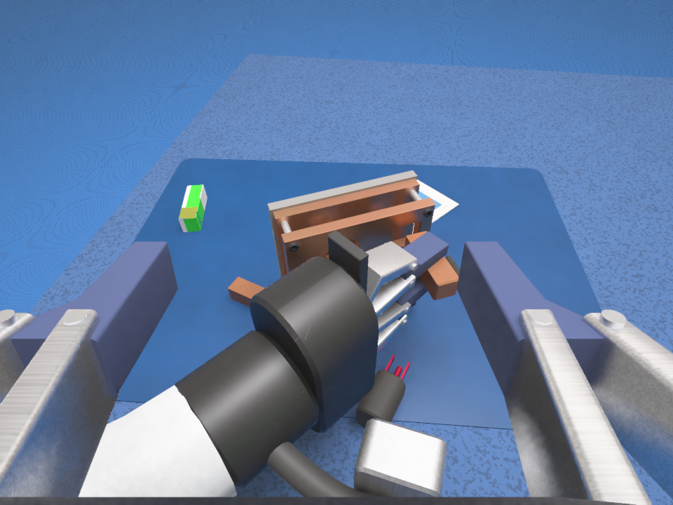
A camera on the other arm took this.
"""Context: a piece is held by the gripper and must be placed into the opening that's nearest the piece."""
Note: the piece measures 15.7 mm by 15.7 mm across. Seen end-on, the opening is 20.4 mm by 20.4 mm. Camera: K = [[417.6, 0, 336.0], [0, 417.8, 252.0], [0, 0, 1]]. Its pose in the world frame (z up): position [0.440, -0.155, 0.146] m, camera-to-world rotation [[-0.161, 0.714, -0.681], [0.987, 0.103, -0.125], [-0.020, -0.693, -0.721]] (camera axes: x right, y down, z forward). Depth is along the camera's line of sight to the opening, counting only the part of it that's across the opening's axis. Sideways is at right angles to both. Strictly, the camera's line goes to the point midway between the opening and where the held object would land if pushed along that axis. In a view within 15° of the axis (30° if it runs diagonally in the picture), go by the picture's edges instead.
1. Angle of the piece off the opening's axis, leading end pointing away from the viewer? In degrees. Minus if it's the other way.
2.8

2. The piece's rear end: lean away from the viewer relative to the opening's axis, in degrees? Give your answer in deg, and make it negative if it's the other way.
-2.8

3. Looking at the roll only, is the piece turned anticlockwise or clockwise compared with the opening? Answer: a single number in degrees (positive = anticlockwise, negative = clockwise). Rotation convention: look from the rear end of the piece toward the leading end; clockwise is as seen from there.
0.0

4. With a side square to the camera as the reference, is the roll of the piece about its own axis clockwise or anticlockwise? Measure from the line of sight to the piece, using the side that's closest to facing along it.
Clockwise

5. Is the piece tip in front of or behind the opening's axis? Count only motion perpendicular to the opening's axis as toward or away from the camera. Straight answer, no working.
Behind

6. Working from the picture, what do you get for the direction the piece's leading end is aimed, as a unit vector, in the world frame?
[-0.90, -0.44, -0.04]

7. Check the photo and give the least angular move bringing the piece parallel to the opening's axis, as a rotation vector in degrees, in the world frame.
[-1, 2, 2]
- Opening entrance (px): (406, 235)
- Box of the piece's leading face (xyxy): [404, 231, 424, 249]
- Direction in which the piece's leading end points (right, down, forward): [-0.29, -0.66, 0.69]
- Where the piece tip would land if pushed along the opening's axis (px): (410, 235)
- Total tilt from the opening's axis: 3.0°
